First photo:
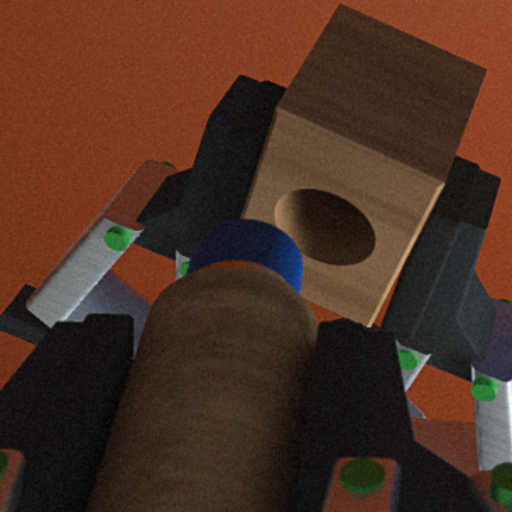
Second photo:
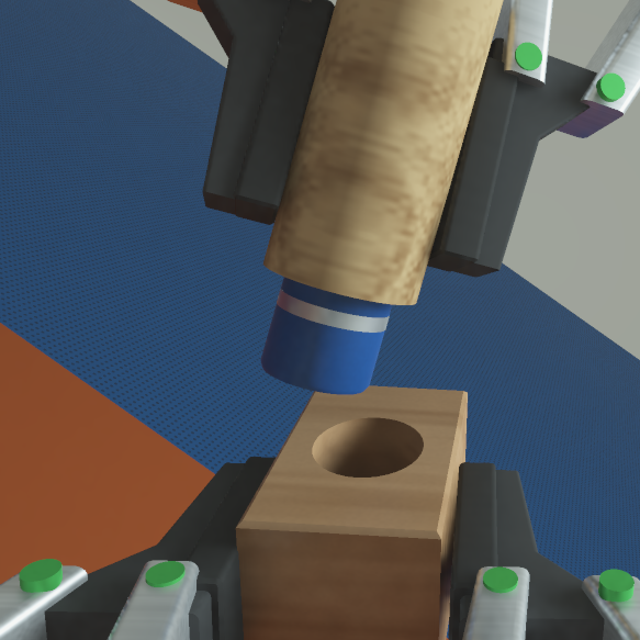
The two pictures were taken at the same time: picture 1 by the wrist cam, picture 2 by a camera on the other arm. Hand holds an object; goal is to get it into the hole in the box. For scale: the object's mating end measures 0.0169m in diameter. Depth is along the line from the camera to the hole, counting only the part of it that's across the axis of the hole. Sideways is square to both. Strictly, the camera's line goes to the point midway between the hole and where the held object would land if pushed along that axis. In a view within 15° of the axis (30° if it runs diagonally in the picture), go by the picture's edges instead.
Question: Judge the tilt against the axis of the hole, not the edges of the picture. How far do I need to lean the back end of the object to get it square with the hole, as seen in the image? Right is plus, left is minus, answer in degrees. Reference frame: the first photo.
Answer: -12.0°

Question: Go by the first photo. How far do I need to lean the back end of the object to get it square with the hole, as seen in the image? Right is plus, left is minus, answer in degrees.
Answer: -12.0°

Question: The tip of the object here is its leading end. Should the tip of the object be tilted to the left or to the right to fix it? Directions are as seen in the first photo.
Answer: The tip should be tilted to the right.

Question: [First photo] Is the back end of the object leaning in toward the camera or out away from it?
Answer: toward

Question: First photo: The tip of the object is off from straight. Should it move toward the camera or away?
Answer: toward

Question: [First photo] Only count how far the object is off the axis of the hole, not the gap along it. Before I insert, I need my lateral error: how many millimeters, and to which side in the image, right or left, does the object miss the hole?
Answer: 8 mm, left

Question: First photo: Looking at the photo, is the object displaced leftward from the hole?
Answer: Yes
